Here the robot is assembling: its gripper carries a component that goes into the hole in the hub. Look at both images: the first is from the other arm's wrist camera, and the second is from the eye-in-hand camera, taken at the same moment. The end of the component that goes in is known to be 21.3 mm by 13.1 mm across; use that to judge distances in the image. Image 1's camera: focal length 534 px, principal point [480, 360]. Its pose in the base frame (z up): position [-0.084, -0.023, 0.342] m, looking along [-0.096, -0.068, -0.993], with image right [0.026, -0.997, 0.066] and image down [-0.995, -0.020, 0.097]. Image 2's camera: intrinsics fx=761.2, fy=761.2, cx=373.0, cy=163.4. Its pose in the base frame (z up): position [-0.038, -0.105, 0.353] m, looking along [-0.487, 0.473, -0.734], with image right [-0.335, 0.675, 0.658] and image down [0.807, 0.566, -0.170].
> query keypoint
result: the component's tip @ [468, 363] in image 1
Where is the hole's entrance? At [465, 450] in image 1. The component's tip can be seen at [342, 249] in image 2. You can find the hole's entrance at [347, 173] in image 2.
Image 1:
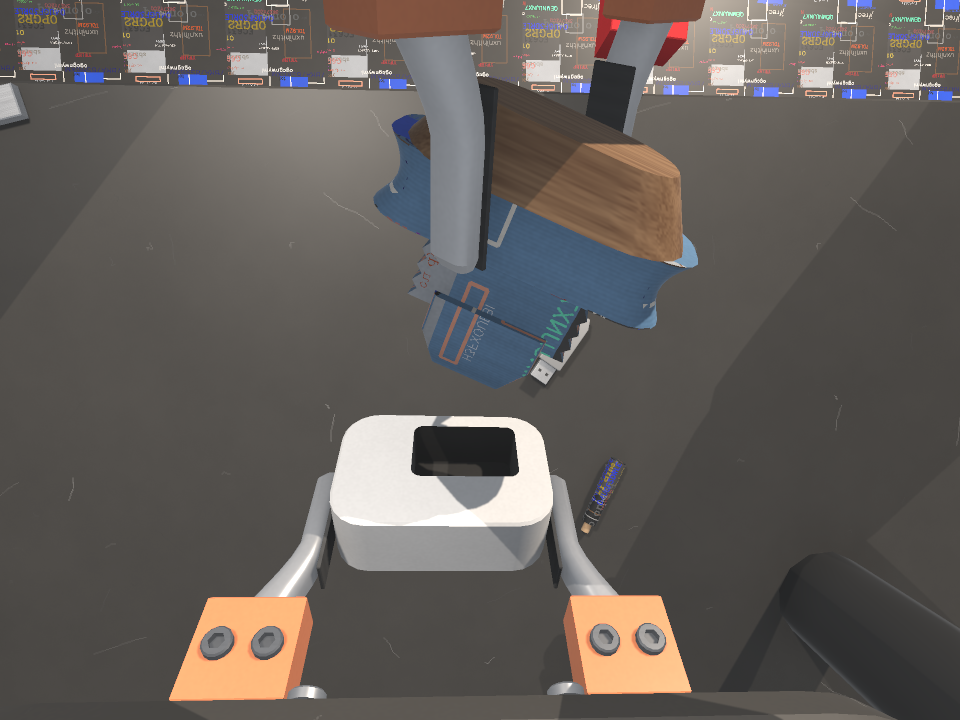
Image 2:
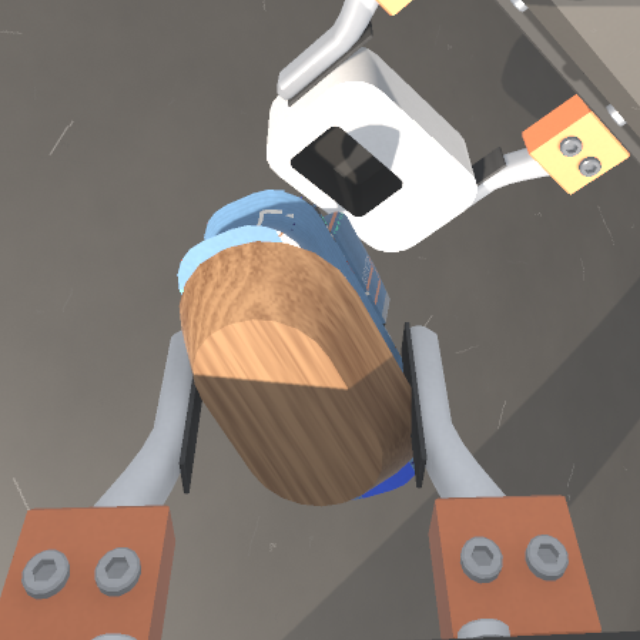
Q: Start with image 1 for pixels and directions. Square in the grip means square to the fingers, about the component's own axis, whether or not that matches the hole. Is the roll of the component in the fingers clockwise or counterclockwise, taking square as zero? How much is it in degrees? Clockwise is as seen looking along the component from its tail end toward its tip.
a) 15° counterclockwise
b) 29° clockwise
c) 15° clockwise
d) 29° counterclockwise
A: d

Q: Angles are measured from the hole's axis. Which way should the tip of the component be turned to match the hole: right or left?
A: Right

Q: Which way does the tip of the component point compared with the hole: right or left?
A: Left

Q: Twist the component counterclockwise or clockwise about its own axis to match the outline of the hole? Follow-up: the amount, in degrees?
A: 15° counterclockwise

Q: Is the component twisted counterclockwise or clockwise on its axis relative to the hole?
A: Clockwise

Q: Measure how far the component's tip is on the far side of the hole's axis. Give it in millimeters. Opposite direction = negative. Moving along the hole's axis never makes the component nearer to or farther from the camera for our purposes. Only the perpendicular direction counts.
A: 2.6

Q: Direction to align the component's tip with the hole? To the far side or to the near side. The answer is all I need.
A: Near side
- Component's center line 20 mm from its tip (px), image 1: [506, 280]
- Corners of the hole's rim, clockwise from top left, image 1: [414, 425], [513, 427], [519, 476], [410, 475]
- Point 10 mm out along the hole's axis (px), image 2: [349, 202]
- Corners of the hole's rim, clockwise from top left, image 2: [286, 162], [335, 122], [406, 184], [358, 219]
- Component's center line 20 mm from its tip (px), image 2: [324, 306]
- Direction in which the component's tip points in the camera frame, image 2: [0.12, -0.39, 0.91]
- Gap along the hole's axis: 22.3 mm
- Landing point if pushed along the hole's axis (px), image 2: [339, 180]
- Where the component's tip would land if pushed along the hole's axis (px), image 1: [464, 441]

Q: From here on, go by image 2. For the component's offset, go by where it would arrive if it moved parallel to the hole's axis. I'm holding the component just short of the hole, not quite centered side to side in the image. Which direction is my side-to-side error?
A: Leftward.

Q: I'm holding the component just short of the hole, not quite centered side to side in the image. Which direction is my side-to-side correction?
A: Rightward.
